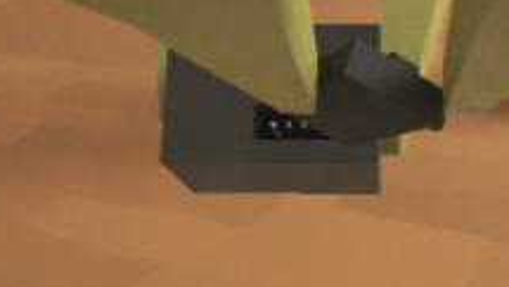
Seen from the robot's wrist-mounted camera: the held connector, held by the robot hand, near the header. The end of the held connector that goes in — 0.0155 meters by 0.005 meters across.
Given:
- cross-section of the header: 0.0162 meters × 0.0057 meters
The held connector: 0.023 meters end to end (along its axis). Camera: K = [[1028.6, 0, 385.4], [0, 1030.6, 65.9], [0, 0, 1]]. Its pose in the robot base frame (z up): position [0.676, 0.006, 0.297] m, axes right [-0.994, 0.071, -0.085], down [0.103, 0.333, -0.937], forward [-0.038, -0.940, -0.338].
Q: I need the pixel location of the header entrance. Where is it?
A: (303,122)
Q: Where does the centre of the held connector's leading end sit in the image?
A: (312,110)
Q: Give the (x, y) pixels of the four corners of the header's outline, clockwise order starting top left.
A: (254,104), (354,105), (354,140), (252,139)
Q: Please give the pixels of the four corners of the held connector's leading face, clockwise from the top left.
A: (276,73), (357,118), (347,147), (265,102)
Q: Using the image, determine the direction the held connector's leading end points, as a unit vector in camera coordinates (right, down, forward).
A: [-0.57, 0.19, 0.80]
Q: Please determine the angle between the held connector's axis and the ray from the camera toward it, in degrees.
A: 32
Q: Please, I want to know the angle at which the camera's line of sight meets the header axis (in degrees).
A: 13
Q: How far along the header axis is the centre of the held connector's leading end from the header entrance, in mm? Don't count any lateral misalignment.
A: Can't tell exactly when looking along the axis: about 0 to 16 mm. A side view would help.
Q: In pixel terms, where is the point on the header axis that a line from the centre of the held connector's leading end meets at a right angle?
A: (300,109)
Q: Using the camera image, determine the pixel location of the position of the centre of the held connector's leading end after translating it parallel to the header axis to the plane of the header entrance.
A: (315,123)
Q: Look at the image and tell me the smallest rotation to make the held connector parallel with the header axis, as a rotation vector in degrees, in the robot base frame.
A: [6, 20, -28]
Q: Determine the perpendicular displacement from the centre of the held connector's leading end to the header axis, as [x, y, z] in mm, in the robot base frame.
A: [1.9, -0.2, 0.3]
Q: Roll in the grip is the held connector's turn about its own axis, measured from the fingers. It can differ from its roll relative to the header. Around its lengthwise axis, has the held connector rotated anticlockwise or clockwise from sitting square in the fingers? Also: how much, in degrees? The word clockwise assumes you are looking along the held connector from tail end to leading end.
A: 20° clockwise
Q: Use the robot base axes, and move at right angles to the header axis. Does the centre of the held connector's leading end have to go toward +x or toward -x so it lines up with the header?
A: +x
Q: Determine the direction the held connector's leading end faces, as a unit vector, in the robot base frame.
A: [0.56, -0.73, -0.40]
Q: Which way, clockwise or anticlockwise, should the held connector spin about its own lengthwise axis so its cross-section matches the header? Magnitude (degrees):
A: 19° anticlockwise
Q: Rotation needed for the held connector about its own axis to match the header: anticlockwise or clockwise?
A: Anticlockwise
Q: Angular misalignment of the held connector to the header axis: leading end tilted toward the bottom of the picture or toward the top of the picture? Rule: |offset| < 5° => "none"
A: none
